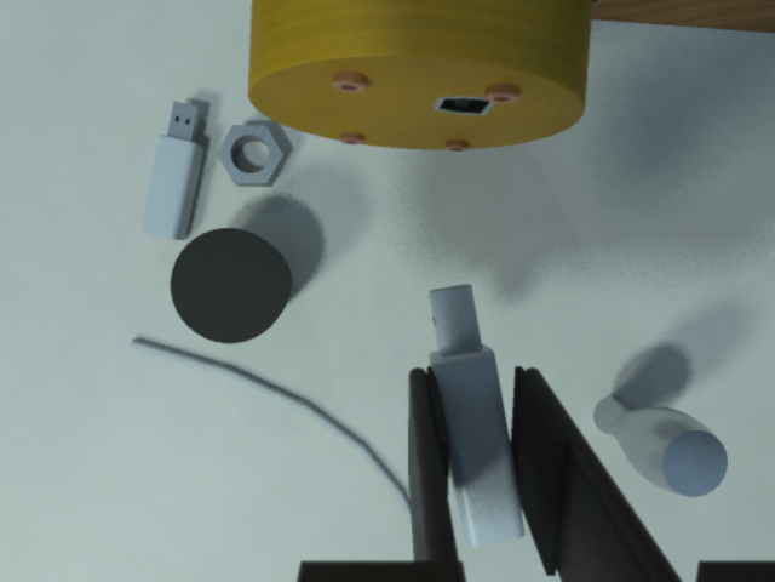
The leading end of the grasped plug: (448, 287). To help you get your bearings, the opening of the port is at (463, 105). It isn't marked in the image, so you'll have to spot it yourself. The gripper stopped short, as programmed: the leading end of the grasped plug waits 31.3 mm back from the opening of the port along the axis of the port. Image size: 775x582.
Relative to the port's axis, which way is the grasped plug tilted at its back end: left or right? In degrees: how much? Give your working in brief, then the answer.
Tip at (448, 287)
30 mm back along its center line: (476, 447)
If it were straight, that would be at (438, 448)
The difference has a component of 38.0 px right
At about 5.44 px/mm, that's 38.0 / 5.44 = 7.0 mm
Its back end leans asin(7.0 / 30) = 13° that way, so its tip points left
Final answer: 13° right

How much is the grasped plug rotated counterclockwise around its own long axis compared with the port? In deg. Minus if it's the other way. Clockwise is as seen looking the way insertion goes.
+3

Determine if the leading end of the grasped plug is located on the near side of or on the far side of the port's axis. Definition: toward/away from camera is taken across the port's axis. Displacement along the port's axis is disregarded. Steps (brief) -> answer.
Tip at (448, 287), port at (463, 105)
Gap along the axis ≈ 31.3 mm
Pushed straight in, it lands at (459, 114)
Its miss has a component of 9.3 px to the far side
Scale that way ≈ 1.59 px/mm
Offset = 9.3 / 1.59 = 5.8 mm
Final answer: Far side

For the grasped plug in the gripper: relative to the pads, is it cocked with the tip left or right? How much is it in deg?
10° left
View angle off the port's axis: 74°
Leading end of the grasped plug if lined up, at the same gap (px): (452, 288)
